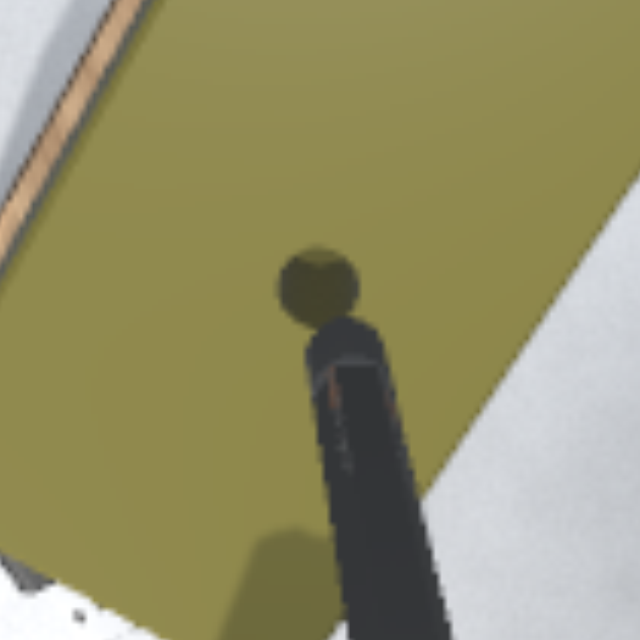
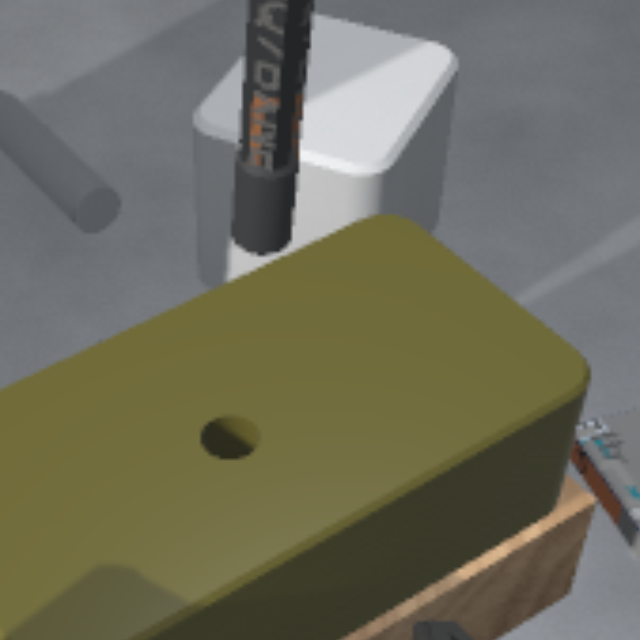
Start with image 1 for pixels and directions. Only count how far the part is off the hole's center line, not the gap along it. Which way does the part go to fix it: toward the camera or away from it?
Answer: Away from the camera, 4.3 mm.

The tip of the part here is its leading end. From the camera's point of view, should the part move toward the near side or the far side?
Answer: Toward the far side.

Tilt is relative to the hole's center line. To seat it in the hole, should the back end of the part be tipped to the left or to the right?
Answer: left

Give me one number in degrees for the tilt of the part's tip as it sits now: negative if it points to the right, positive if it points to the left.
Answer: +4°

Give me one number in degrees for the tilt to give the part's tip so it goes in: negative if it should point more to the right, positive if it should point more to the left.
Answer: -4°

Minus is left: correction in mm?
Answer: -2.8 mm

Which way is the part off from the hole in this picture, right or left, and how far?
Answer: Right, 2.8 mm
